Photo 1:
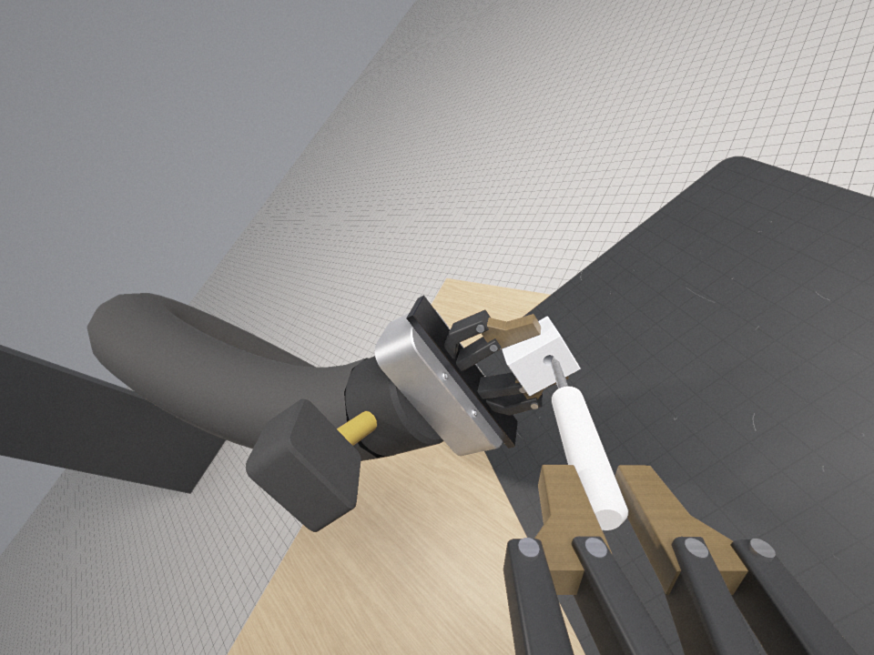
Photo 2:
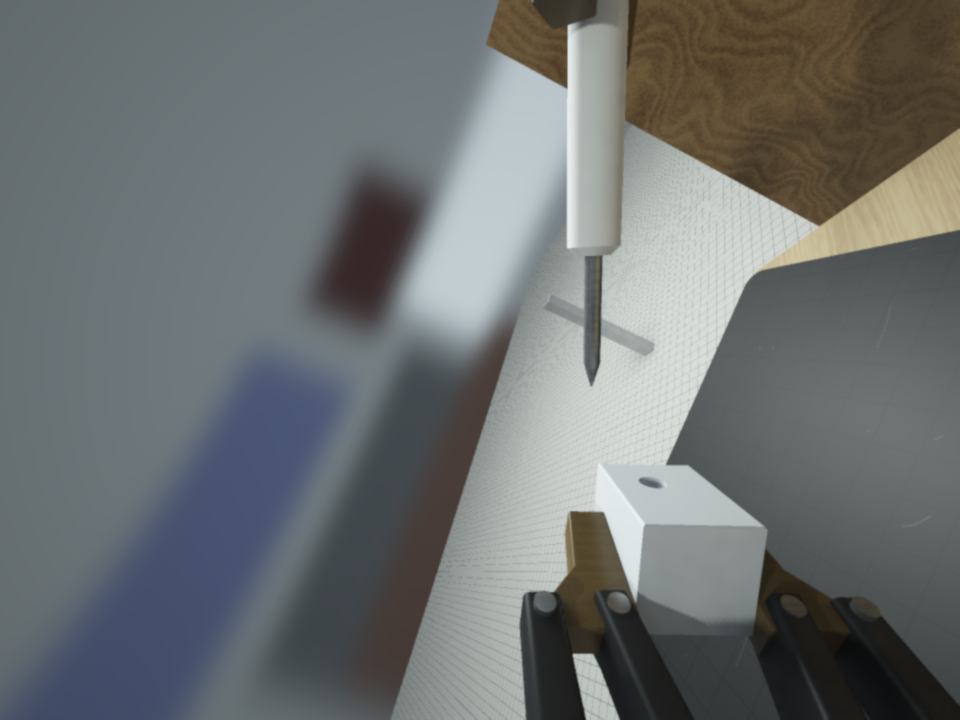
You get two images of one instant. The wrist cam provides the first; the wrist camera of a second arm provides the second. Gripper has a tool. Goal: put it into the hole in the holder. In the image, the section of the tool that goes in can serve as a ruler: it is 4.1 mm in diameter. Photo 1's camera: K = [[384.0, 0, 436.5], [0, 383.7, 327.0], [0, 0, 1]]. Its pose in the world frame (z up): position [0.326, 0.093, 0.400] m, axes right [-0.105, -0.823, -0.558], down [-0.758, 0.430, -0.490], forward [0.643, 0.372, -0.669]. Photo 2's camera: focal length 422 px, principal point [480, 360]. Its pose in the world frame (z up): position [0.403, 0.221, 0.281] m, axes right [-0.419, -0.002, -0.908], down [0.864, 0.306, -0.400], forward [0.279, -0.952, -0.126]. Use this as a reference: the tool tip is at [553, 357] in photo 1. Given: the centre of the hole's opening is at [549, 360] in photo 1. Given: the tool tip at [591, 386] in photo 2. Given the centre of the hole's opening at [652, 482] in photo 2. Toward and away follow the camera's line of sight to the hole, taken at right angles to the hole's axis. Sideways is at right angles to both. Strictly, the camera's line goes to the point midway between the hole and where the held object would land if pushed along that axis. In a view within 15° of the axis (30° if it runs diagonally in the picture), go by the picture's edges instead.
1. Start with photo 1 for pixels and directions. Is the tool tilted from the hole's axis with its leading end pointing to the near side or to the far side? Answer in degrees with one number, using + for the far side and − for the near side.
4.2
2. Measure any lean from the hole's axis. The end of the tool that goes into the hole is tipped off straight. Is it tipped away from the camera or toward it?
away
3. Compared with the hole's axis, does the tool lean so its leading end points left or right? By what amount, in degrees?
5.7° right
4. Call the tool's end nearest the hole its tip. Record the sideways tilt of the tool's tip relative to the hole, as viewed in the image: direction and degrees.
Right, 5.7°
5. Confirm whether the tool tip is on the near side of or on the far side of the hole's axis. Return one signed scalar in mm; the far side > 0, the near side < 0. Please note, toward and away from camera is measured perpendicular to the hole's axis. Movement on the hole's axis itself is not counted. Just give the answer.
-16.4
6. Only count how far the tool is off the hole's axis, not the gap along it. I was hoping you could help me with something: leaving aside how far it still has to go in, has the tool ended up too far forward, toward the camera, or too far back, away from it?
forward
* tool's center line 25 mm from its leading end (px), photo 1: [562, 386]
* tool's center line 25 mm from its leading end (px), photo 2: [593, 285]
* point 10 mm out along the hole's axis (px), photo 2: [656, 444]
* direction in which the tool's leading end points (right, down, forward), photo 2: [0.05, 0.97, 0.24]
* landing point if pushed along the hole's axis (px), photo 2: [585, 475]
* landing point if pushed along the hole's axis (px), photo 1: [540, 335]
